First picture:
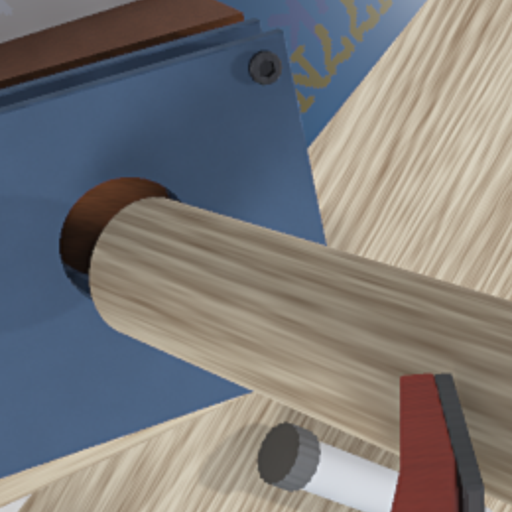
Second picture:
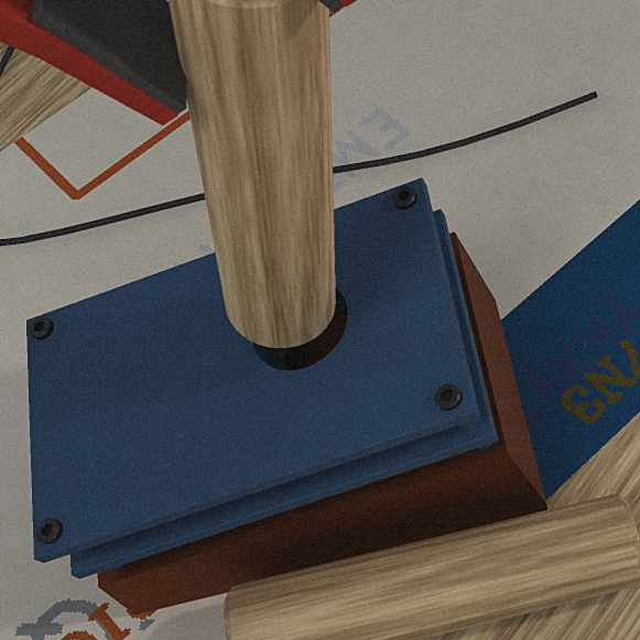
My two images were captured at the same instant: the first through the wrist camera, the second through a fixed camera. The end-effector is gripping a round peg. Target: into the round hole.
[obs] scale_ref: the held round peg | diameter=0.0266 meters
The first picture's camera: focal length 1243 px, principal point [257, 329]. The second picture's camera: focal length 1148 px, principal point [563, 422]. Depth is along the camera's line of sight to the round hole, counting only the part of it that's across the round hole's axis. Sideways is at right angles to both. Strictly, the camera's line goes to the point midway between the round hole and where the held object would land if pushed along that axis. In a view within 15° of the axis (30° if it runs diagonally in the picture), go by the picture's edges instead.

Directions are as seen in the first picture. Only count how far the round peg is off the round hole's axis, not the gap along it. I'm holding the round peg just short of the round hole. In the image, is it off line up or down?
down
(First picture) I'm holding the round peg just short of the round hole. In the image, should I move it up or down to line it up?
up
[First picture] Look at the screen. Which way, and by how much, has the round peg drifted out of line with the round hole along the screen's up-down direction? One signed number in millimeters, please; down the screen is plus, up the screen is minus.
+0.9 mm
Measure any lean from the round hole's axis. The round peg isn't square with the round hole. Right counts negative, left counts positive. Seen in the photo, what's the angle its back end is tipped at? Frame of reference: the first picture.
-23.2°
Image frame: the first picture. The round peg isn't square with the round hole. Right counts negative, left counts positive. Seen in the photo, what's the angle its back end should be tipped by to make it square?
23.2°
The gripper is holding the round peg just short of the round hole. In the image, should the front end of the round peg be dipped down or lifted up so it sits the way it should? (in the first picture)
up
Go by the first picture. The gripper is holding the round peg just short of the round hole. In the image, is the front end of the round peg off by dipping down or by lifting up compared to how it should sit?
down
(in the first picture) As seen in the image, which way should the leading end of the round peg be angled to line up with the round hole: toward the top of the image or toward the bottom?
top
